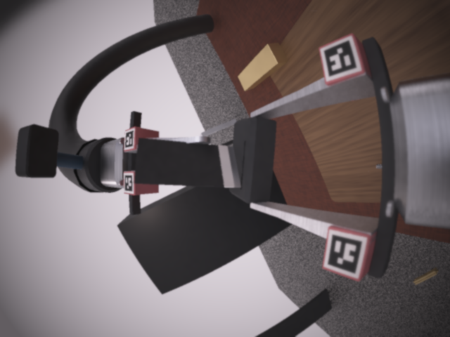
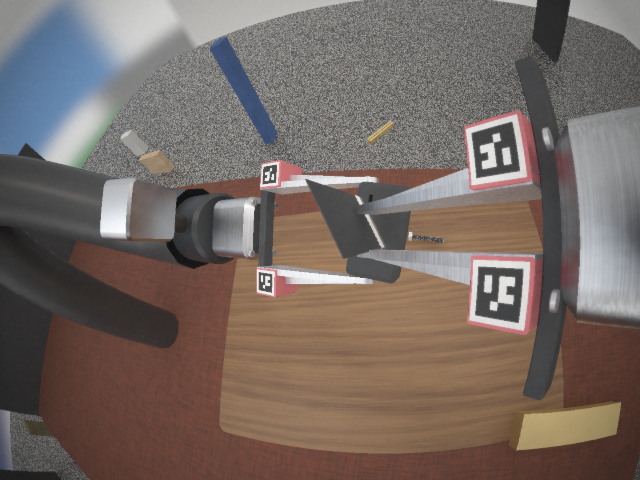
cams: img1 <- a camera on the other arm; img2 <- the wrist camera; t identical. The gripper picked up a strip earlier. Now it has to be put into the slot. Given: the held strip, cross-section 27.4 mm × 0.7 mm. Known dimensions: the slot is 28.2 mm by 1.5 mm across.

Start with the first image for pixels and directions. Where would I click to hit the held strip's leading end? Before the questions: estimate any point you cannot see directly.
[236, 166]
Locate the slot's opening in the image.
[242, 165]
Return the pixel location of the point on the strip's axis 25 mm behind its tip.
[195, 163]
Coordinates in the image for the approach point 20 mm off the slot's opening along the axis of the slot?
[209, 164]
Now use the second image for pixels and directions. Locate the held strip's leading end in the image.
[373, 221]
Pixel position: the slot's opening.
[366, 222]
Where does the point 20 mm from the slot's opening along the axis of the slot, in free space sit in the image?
[355, 220]
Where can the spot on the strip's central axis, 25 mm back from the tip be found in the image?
[357, 220]
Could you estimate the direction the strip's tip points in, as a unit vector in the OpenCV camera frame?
[0.44, -0.04, 0.90]
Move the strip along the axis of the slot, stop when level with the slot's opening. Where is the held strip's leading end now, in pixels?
[374, 222]
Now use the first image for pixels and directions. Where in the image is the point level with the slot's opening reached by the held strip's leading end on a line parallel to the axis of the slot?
[239, 166]
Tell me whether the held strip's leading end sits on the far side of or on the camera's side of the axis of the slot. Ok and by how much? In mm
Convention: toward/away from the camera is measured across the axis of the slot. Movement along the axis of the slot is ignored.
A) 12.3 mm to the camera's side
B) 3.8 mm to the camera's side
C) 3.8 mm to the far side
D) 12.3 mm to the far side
C
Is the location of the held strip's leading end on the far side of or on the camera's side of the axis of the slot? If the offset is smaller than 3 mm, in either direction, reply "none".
far side
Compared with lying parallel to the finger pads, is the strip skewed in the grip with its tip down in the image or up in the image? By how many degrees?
3° down
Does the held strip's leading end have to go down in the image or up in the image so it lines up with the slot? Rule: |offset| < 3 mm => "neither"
neither
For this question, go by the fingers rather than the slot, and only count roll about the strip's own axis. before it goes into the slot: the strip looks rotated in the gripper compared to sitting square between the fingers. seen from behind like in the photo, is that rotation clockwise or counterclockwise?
counterclockwise
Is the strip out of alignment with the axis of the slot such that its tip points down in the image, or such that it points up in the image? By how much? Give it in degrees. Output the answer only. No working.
2° down
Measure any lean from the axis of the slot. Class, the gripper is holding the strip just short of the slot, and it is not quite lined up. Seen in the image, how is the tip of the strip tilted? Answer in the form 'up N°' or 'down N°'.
down 2°
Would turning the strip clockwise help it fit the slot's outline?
Yes.
